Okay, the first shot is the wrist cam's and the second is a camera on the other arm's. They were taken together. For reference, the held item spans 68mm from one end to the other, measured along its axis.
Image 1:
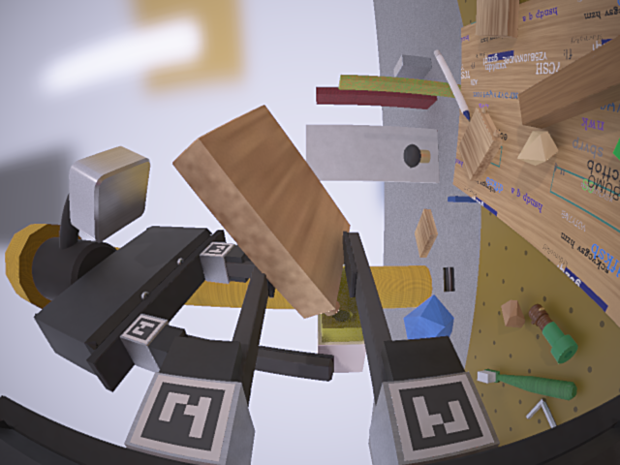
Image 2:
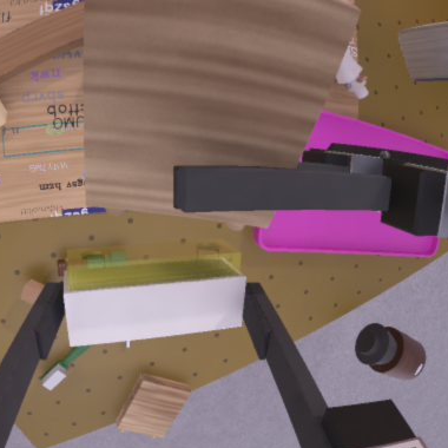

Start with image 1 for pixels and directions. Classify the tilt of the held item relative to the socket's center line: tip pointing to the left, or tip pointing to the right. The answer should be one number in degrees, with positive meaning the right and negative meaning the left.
+34
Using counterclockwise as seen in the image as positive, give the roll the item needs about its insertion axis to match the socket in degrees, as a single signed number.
14
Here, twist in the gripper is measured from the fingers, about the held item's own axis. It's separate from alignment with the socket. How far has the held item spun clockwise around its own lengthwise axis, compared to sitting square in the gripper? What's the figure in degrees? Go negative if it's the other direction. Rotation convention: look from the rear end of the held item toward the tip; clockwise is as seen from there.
+14
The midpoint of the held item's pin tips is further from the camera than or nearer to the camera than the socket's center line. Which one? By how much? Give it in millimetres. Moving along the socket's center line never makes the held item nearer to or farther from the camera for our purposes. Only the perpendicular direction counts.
6.9 mm nearer
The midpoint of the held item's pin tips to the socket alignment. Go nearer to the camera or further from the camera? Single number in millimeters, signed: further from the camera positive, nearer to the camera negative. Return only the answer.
+6.9
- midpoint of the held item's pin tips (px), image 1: x=339, y=277
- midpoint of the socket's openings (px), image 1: x=338, y=287
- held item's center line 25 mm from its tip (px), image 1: x=302, y=228
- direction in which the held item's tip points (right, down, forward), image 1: [0.57, 0.75, 0.34]
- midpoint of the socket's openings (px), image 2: x=152, y=250
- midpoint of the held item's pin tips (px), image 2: x=175, y=216
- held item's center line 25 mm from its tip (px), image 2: x=191, y=145
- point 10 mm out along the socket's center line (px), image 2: x=152, y=217
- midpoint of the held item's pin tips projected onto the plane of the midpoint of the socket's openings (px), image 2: x=175, y=249
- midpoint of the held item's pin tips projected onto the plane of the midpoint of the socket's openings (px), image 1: x=338, y=297
